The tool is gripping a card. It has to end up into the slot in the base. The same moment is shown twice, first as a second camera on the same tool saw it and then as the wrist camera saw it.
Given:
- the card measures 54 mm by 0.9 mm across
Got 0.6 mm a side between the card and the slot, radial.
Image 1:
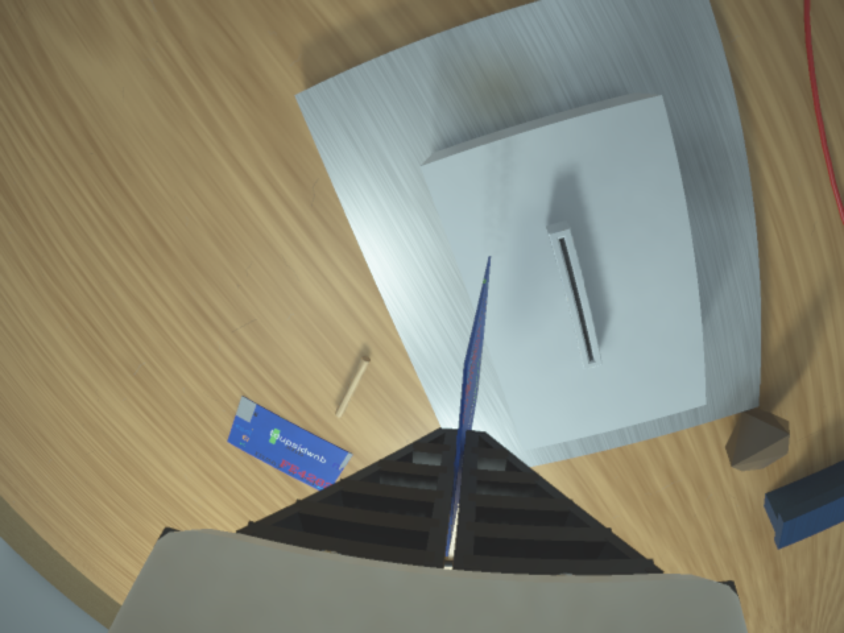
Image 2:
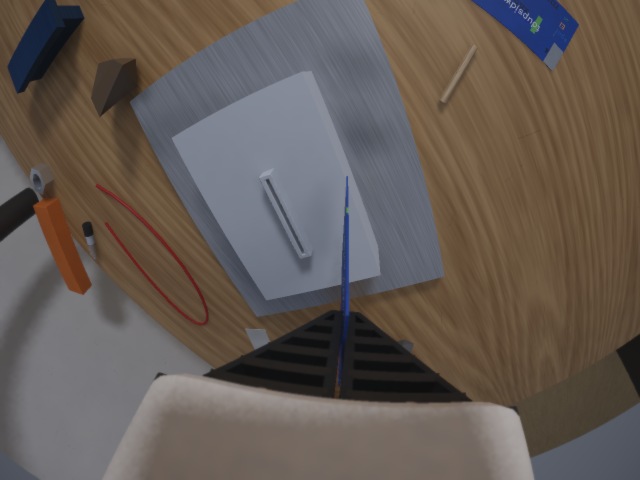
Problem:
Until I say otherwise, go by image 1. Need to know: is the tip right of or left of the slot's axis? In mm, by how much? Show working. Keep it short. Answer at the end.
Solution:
Tip at [483, 326], slot at [578, 304]
Gap along the axis ≈ 9.5 mm
Pushed straight in, it lands at [484, 314]
Its miss has a component of 95.3 px left
Scale that way ≈ 2.57 px/mm
Offset = 95.3 / 2.57 = 37.1 mm
So: 37.1 mm left
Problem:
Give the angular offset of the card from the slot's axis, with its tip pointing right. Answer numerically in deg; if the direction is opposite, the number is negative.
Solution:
+1
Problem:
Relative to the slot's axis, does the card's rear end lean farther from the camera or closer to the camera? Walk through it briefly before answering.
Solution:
If it were straight, the card would be seen about 29° from end-on
It's seen about 22° from end-on
Its rear end leans 29 - 22 = 7° closer to the camera, so its tip points farther from the camera
So: closer
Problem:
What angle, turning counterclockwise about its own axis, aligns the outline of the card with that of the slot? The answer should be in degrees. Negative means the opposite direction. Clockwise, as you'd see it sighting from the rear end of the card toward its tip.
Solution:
+22
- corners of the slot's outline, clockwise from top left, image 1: [559, 240], [564, 238], [594, 360], [589, 361]
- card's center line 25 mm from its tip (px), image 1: [478, 355]
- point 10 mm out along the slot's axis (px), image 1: [582, 316]
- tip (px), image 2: [344, 218]
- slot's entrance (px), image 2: [286, 219]
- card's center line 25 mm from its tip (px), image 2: [344, 247]
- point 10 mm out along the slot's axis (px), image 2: [282, 227]
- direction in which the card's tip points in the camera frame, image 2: [0.07, -0.63, 0.77]
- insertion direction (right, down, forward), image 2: [0.11, -0.54, 0.84]
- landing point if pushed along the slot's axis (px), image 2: [345, 211]
